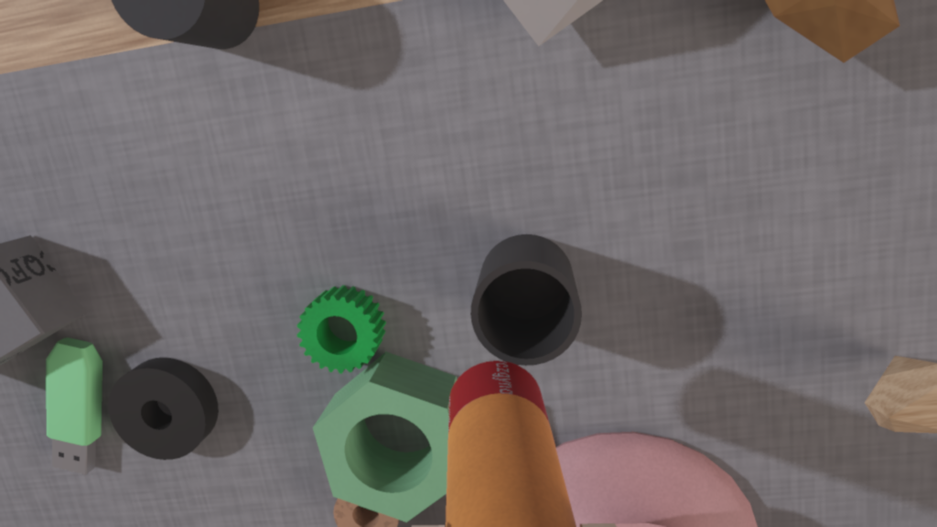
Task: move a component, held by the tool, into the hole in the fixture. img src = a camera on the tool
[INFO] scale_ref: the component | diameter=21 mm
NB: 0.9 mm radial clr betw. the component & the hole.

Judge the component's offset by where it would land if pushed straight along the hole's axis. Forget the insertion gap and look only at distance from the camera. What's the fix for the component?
Move it toward the camera.
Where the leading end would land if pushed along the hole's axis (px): (498, 378)
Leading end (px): (495, 401)
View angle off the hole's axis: 20°
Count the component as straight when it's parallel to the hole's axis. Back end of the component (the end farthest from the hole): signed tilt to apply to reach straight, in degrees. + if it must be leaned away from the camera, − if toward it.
-2°
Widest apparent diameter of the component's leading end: 93 px
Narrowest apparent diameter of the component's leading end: 82 px
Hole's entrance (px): (525, 314)
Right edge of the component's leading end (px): (541, 403)
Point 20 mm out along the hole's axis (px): (524, 348)
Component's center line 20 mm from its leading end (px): (501, 455)
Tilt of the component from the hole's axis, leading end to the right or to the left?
Left
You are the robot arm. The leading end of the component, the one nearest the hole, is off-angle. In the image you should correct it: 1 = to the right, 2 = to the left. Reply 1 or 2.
1
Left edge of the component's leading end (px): (449, 400)
